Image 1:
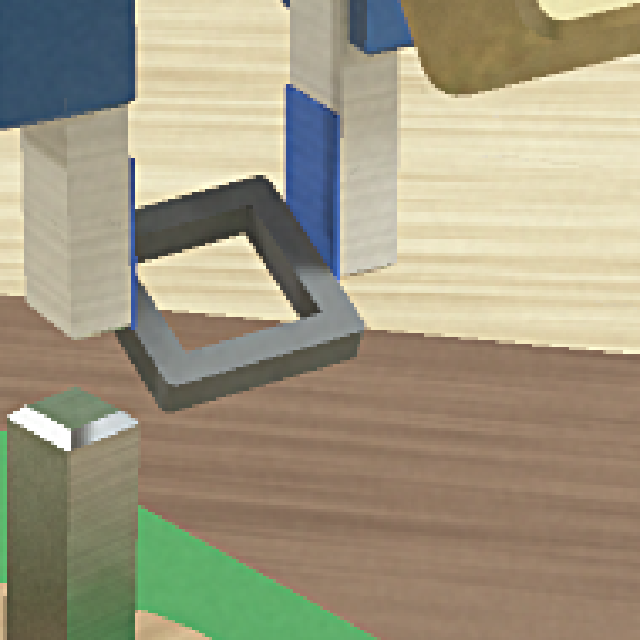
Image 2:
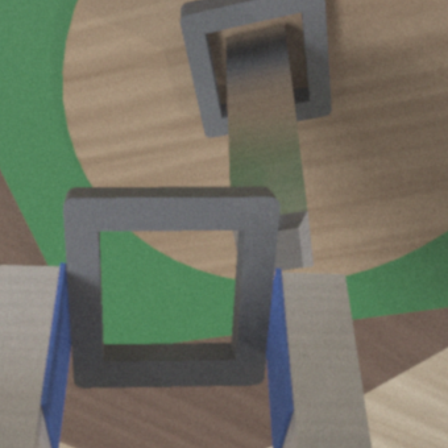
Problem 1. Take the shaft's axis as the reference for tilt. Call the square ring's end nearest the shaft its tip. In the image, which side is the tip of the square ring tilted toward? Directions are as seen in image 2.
Left

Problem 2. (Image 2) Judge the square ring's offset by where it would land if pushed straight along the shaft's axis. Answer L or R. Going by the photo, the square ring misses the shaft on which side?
L

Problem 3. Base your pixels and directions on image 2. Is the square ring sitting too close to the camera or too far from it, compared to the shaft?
Too close

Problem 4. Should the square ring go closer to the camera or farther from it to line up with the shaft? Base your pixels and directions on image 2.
Farther

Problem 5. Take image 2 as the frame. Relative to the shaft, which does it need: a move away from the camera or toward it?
away

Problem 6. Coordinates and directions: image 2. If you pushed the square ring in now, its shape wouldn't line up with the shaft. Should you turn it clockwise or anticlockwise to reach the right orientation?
Turn it anticlockwise.

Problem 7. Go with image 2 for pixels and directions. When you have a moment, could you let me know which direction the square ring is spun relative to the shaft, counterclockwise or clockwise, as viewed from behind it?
Clockwise

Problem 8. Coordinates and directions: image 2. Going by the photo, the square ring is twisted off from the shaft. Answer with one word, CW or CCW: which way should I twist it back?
CCW

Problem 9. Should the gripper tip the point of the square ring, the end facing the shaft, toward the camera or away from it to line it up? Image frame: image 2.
Toward the camera

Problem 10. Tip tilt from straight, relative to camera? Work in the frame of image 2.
23° away from the camera.
